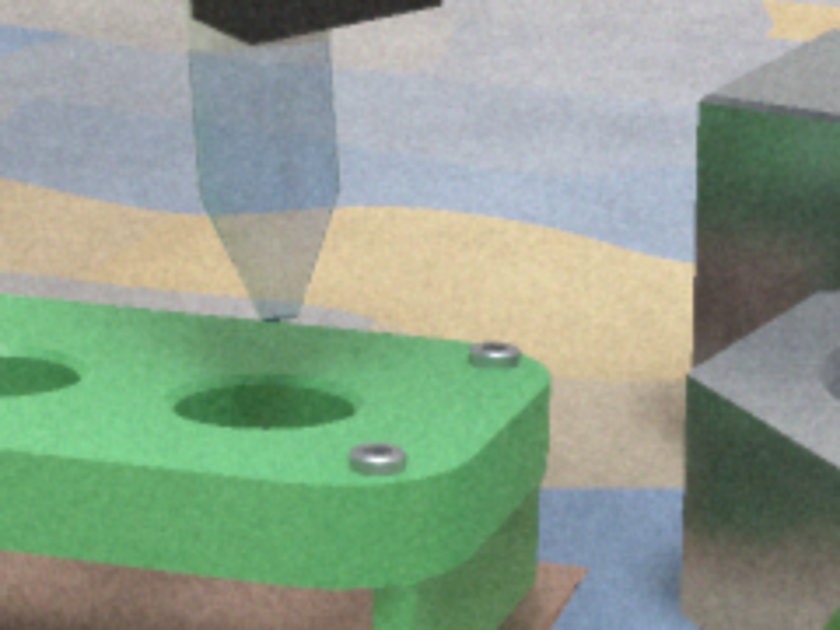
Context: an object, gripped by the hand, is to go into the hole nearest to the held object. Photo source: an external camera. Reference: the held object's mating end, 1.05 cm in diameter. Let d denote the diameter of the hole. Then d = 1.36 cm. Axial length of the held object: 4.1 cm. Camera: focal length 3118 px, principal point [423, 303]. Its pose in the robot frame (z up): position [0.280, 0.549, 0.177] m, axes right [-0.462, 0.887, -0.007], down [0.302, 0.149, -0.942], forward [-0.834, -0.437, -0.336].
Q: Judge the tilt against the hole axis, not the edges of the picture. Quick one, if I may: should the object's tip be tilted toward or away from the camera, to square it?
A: Away
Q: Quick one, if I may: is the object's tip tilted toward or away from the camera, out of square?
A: Toward
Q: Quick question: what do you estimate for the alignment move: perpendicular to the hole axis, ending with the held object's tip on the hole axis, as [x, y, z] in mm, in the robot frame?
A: [0.9, -0.7, 0.1]
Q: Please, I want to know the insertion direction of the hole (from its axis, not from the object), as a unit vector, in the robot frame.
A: [0.10, 0.02, -1.00]
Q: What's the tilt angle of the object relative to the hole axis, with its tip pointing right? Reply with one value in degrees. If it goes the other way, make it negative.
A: 4.9
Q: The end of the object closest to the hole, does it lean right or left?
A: It leans right.
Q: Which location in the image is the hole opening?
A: [264, 400]
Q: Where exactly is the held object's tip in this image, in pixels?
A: [279, 319]
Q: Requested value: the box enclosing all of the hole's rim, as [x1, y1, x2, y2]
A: [173, 376, 355, 426]
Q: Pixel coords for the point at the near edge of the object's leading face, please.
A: [279, 321]
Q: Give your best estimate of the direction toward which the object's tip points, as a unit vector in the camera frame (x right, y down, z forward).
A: [0.07, 0.99, 0.12]
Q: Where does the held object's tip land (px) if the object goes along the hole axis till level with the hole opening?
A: [278, 399]
